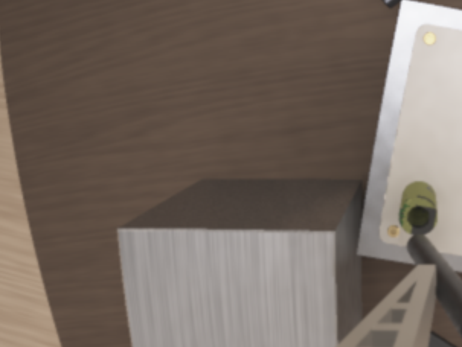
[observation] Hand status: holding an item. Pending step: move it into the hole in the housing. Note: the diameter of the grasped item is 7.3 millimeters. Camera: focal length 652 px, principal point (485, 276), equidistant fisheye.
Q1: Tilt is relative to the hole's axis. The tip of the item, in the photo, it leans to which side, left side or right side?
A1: left
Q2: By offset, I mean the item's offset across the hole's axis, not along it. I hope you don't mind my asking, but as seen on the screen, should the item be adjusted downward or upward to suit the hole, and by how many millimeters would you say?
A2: Upward, 3.1 mm
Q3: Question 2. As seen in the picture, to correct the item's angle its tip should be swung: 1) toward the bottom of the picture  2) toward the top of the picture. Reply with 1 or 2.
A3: 2
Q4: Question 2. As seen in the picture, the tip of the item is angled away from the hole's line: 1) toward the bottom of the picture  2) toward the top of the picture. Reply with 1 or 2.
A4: 1
